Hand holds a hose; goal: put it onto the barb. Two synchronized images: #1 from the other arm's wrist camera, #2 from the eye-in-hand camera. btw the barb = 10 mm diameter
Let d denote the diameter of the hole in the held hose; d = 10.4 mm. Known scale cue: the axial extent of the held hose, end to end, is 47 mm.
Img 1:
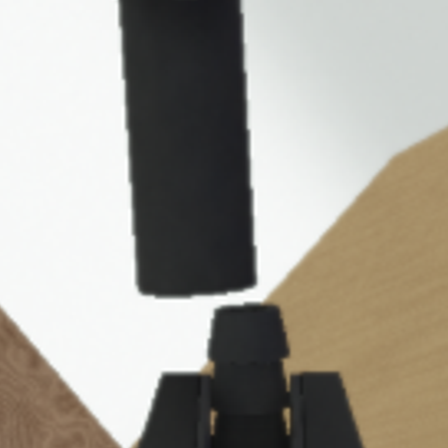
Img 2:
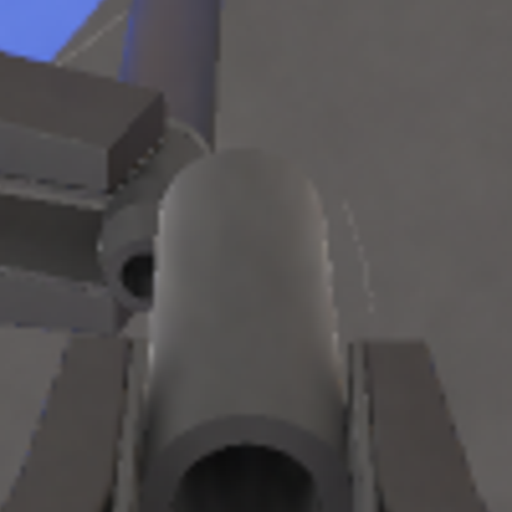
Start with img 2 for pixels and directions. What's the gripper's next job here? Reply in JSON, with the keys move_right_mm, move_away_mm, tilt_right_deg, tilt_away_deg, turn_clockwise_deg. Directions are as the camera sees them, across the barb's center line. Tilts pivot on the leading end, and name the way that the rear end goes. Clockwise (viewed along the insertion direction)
{"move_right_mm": -8.3, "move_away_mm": 6.8, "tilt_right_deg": -1, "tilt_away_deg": 2, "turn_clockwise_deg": 0}
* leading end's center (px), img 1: (197, 289)
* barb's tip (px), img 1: (246, 308)
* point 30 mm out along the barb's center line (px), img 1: (239, 46)
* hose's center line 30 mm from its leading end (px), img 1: (182, 42)
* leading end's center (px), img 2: (241, 222)
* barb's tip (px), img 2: (147, 276)
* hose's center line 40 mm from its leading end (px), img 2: (246, 457)
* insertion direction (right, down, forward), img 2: [0.03, -0.40, 0.92]
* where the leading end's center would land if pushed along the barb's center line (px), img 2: (241, 217)
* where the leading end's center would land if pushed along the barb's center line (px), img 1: (197, 297)
